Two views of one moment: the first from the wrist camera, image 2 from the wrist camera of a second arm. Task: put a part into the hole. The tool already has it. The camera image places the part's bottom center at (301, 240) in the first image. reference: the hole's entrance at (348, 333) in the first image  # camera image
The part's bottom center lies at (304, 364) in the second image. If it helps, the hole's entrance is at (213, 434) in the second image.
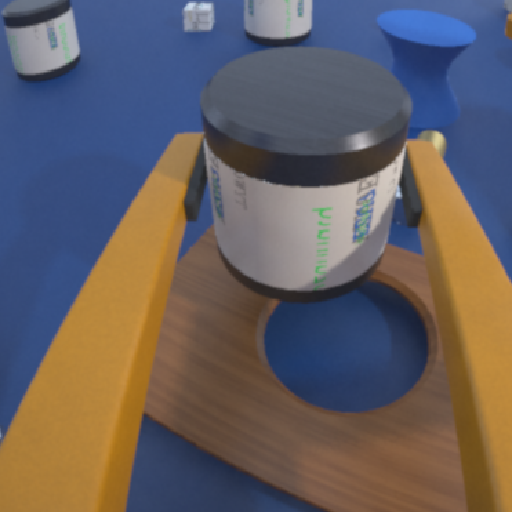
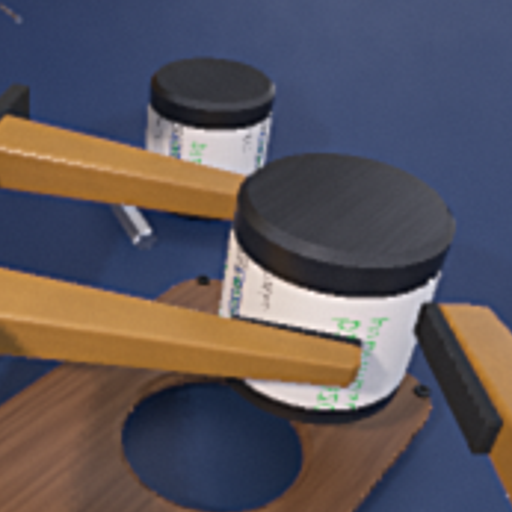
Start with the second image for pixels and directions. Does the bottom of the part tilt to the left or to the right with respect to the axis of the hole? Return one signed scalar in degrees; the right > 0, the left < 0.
0
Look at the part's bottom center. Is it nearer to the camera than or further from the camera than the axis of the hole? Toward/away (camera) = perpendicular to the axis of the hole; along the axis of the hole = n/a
Further
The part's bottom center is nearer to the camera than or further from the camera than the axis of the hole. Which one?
Further
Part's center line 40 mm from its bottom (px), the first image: (305, 117)
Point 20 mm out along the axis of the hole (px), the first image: (356, 290)
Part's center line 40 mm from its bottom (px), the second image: (338, 231)
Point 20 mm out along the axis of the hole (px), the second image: (222, 378)
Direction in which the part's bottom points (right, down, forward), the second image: [-0.04, 0.76, 0.64]
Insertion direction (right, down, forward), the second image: [-0.04, 0.76, 0.64]
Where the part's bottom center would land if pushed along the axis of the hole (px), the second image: (292, 413)
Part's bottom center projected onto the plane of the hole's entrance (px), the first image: (299, 280)
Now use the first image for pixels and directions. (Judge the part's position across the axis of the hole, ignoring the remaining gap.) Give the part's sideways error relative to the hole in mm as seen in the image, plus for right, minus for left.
-15.8 mm
